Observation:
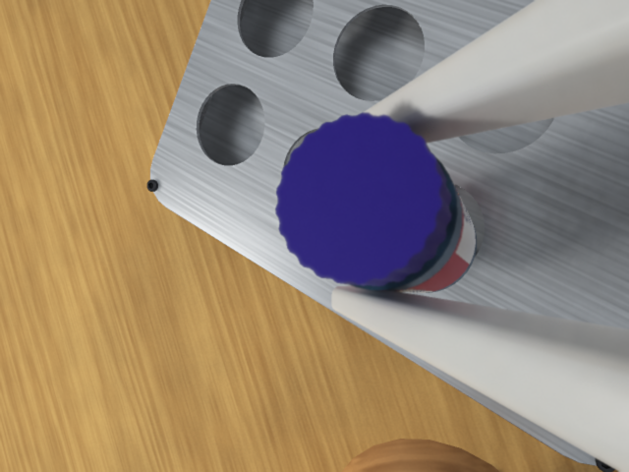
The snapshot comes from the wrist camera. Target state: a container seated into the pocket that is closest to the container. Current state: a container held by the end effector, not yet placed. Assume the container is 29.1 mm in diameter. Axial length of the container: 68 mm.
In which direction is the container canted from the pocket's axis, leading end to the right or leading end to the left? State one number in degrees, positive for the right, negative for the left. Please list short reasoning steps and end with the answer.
Leading end at (425, 243)
50 mm back along its center line: (381, 215)
If it were straight, that would be at (383, 257)
The difference has a component of 3.2 px to the left
At about 5.04 px/mm, that's 3.2 / 5.04 = 0.6 mm
Its tail end leans asin(0.6 / 50) = 1° that way, so its leading end points to the right
Answer: 1

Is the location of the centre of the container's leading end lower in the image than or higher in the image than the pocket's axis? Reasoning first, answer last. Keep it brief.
Leading end at (425, 243), pocket at (432, 228)
Gap along the axis ≈ 13.1 mm
Pushed straight in, it lands at (431, 241)
Its miss has a component of 12.7 px toward the bottom of the picture
Scale that way ≈ 3.1 px/mm
Offset = 12.7 / 3.1 = 4.1 mm
Answer: lower

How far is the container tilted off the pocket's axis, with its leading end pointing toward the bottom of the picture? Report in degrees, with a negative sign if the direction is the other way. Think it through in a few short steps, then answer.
Leading end at (425, 243)
50 mm back along its center line: (381, 215)
If it were straight, that would be at (383, 257)
The difference has a component of 41.9 px toward the top of the picture
At about 5.13 px/mm, that's 41.9 / 5.13 = 8.2 mm
Its tail end leans asin(8.2 / 50) = 9° that way, so its leading end points toward the bottom of the picture
Answer: 9

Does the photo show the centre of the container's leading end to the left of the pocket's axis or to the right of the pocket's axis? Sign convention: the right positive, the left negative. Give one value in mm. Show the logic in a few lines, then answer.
Leading end at (425, 243), pocket at (432, 228)
Gap along the axis ≈ 13.1 mm
Pushed straight in, it lands at (431, 241)
Its miss has a component of 1.1 px to the left
Scale that way ≈ 3.18 px/mm
Offset = 1.1 / 3.18 = 0.3 mm
Answer: -0.3
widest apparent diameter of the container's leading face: 86 px
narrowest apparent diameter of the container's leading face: 83 px
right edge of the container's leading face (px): (469, 244)
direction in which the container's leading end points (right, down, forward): [0.40, 0.12, 0.91]
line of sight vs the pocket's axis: 8°
